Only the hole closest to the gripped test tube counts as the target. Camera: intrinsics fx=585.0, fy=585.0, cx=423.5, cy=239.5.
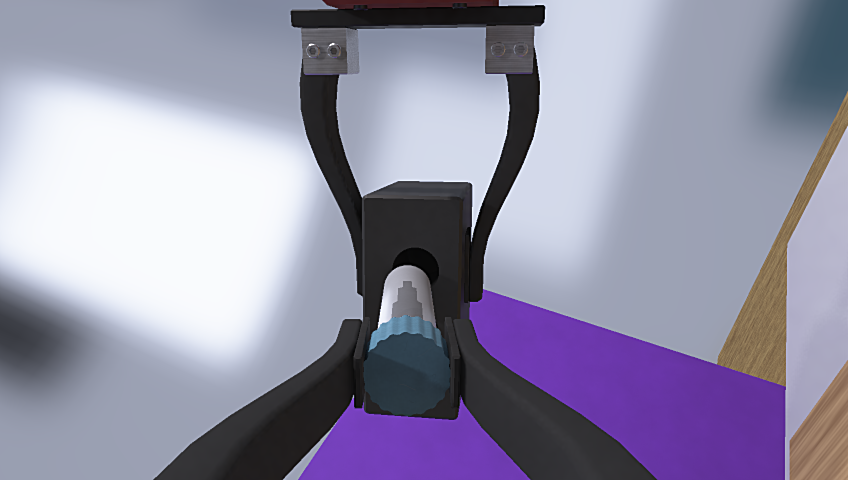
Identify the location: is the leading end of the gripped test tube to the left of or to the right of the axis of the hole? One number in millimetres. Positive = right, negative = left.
-2.4
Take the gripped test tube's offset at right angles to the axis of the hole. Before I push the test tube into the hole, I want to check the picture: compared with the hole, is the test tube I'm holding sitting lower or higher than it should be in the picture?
lower
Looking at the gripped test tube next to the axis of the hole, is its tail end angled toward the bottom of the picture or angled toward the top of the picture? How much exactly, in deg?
0°
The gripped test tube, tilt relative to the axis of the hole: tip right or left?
Left
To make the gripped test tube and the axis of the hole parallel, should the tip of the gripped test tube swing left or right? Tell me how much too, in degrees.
9° right
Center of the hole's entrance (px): (415, 270)
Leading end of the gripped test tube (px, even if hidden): (407, 287)
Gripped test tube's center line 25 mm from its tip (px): (407, 307)
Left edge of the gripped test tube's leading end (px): (386, 287)
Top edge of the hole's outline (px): (415, 247)
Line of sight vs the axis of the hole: 16°
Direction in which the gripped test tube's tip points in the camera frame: [-0.03, -0.18, 0.98]
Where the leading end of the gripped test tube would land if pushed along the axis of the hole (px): (409, 284)
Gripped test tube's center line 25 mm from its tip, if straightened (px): (395, 306)
